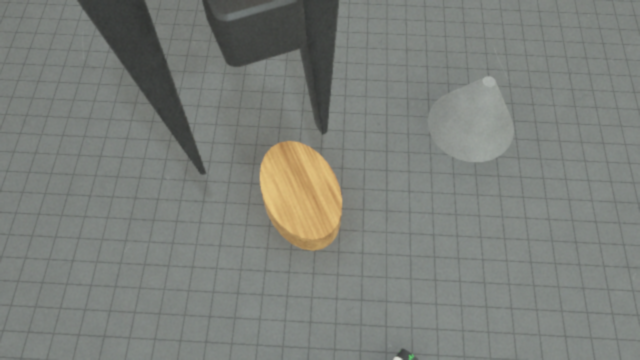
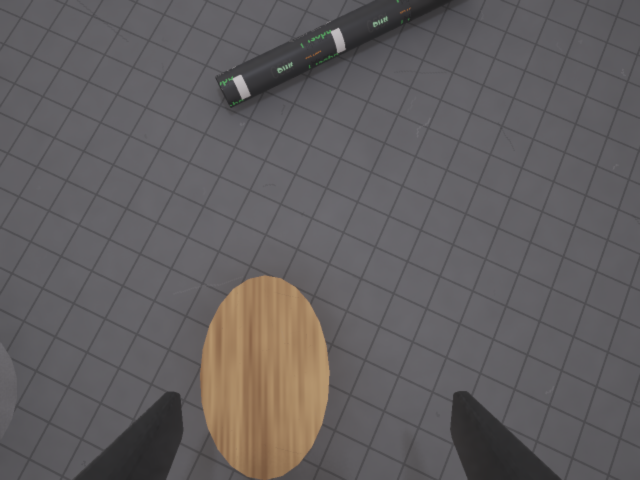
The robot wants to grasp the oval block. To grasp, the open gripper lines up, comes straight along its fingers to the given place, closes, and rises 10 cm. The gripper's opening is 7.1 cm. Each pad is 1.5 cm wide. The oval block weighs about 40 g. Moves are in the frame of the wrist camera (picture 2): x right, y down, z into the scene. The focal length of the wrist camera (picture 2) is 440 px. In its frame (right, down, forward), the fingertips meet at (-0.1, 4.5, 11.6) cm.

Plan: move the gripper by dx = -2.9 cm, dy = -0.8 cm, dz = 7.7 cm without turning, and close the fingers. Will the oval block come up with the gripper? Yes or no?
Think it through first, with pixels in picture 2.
Open fingertips: (171, 325) and (333, 325)
Their height above the table: 0.8 cm
Way in: clear.
The fingers overlap it by 1.7 cm from their tips.
Width at the pads: 5.1 cm
Once gripped, the pads press on it about 5° from head-on.
Weight: about 40 g
Center of mass: (267, 370)
The pads can hold that.
Answer: Yes

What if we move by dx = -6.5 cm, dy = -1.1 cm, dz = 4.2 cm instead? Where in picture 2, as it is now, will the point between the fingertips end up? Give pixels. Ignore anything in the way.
(136, 334)

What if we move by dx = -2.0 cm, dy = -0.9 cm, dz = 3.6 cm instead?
(259, 344)

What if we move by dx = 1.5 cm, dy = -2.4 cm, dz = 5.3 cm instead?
(357, 294)

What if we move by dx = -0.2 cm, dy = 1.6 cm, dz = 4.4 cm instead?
(312, 409)

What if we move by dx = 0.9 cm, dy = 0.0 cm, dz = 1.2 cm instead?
(346, 396)

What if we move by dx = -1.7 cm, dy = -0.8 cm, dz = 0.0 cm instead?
(251, 380)
